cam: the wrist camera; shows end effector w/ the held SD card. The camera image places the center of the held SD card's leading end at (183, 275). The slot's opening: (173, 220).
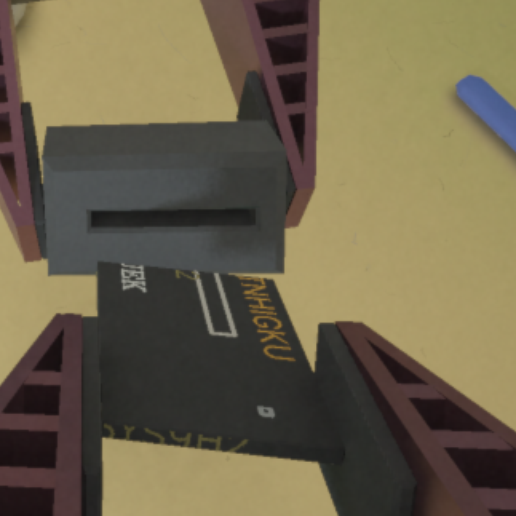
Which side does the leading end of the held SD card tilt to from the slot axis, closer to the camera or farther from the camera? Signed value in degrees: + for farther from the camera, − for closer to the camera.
-1
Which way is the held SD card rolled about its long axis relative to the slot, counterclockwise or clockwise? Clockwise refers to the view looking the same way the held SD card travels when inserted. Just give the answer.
Clockwise
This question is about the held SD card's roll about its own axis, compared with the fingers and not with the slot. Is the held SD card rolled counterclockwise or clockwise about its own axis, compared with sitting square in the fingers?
Clockwise
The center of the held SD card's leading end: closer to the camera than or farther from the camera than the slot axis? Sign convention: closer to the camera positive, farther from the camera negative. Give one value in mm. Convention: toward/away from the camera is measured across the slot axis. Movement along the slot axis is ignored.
-3
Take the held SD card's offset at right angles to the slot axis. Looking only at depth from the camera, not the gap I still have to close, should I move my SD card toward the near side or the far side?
Toward the near side.
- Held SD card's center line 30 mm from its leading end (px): (218, 429)
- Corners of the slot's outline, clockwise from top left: (90, 212), (256, 210), (256, 227), (91, 229)
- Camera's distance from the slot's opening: 12.5 cm
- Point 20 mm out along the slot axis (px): (189, 289)
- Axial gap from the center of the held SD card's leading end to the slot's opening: 12 mm
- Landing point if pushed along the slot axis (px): (175, 237)
